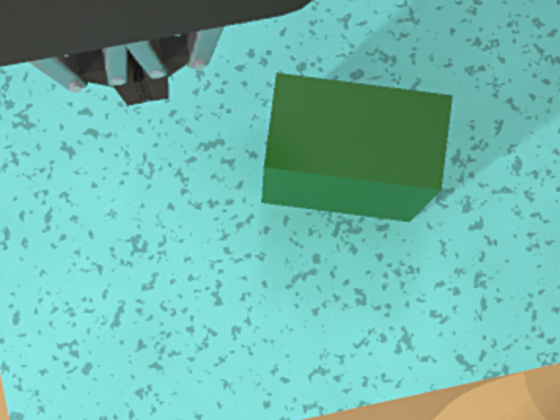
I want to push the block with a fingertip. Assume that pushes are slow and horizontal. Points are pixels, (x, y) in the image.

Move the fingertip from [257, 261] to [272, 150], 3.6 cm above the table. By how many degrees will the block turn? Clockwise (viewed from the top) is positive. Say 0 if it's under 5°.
34
